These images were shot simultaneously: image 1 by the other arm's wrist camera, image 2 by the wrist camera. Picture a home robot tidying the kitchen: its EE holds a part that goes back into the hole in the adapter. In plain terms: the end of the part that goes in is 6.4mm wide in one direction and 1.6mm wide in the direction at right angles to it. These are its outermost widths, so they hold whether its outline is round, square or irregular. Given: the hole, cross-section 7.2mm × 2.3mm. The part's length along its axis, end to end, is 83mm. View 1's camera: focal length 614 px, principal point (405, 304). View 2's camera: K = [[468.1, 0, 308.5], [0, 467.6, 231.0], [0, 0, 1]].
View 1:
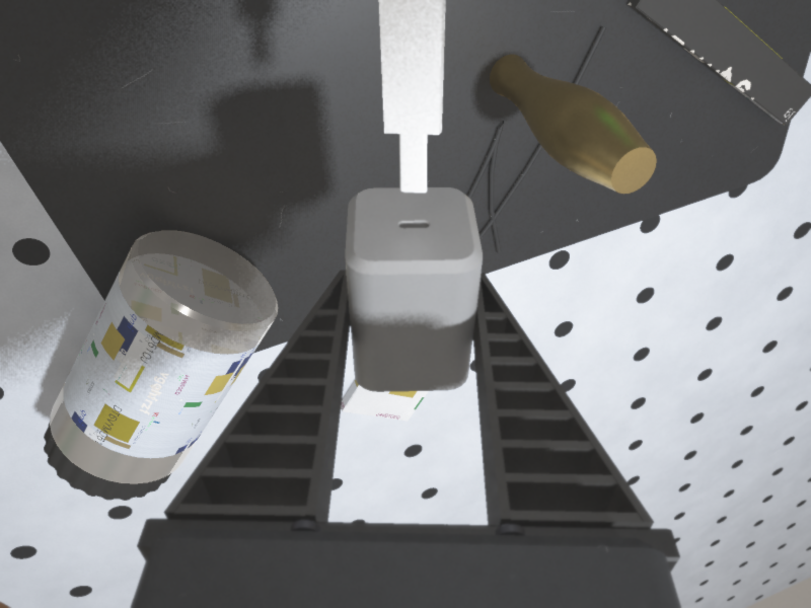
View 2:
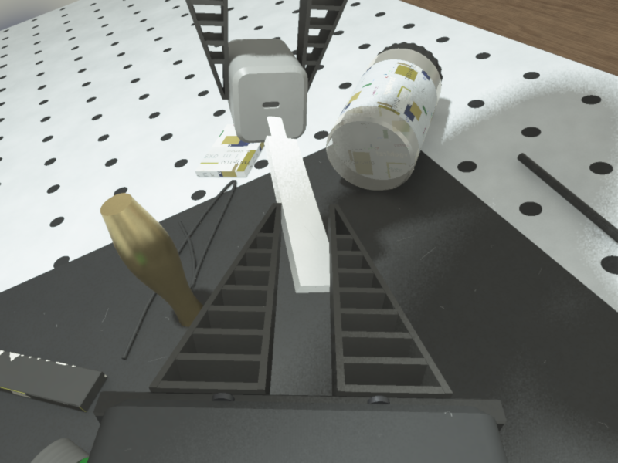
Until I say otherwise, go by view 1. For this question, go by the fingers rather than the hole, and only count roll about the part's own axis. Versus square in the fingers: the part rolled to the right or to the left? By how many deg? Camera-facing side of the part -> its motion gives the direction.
left, 19°

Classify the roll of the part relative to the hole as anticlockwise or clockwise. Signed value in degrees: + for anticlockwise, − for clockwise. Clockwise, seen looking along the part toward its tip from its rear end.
-14

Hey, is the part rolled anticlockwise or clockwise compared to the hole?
clockwise

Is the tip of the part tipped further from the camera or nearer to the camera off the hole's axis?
nearer

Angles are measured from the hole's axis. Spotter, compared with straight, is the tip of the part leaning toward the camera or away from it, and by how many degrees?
Toward the camera, 18°

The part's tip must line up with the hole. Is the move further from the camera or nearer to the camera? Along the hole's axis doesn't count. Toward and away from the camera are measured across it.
nearer

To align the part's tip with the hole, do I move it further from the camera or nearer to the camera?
nearer
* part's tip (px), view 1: (413, 191)
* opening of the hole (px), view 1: (414, 224)
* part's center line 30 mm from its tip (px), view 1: (412, 55)
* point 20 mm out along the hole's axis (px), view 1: (415, 150)
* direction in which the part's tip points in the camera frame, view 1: [0.01, 0.90, 0.44]
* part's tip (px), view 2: (274, 118)
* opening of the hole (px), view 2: (271, 105)
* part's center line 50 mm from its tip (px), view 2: (298, 210)
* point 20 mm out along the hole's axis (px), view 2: (279, 123)
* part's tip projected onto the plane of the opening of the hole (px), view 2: (271, 111)
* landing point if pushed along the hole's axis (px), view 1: (413, 217)
